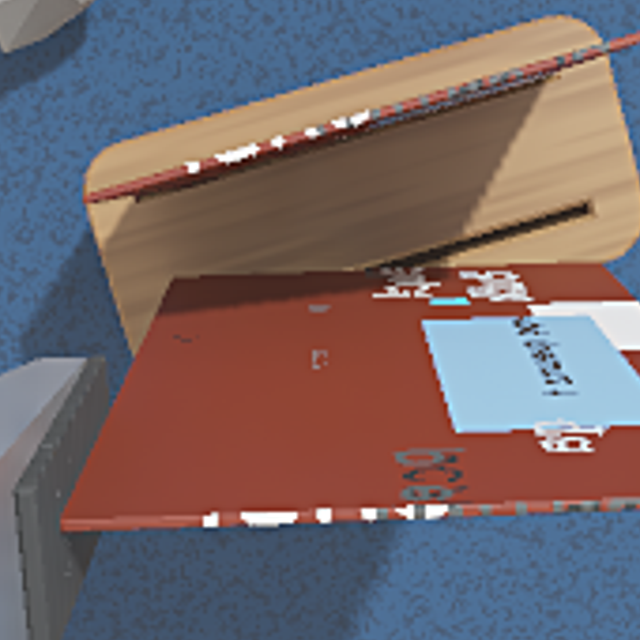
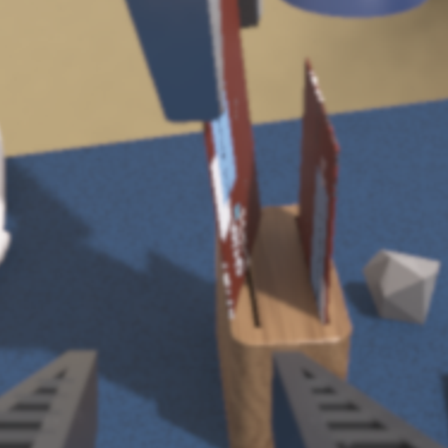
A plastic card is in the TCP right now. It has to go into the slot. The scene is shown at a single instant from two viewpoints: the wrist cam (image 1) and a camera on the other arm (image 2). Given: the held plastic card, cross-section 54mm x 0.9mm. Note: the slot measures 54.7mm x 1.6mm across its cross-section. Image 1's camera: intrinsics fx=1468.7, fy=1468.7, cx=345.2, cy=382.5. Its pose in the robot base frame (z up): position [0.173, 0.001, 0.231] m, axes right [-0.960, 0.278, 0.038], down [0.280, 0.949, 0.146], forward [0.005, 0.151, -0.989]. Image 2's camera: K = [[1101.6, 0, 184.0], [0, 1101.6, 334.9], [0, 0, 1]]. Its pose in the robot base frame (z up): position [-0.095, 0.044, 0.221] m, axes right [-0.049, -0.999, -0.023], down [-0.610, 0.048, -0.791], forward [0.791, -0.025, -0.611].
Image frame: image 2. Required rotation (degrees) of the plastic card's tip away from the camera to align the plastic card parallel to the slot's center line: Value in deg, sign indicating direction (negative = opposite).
2

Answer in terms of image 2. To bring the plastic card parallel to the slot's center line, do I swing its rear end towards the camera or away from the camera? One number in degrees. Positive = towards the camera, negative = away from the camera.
2
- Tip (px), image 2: (247, 264)
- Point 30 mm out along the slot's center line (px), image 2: (249, 176)
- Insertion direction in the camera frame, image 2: [0.02, 0.79, 0.61]
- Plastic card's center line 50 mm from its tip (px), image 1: (410, 376)
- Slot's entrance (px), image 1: (384, 269)

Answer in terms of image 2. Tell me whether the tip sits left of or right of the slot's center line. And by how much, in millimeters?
0 mm

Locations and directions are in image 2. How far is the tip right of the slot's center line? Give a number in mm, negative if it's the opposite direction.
0
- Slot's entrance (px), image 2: (248, 269)
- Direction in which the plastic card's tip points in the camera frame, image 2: [0.14, 0.81, 0.57]
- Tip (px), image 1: (386, 272)
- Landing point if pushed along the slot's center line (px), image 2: (247, 269)
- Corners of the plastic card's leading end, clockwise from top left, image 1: (183, 276), (587, 261), (587, 268), (184, 283)
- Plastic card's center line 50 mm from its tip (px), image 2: (226, 100)
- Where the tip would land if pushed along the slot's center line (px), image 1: (385, 271)

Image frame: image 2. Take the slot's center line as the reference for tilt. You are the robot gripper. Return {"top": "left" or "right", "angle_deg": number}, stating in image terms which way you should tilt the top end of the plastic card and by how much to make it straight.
{"top": "right", "angle_deg": 7}

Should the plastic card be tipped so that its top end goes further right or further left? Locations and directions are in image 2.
right
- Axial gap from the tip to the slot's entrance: 2 mm
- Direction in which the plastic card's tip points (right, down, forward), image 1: [-0.02, -0.27, 0.96]

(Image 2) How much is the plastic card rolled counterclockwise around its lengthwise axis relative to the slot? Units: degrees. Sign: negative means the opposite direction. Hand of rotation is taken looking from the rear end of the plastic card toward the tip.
-14
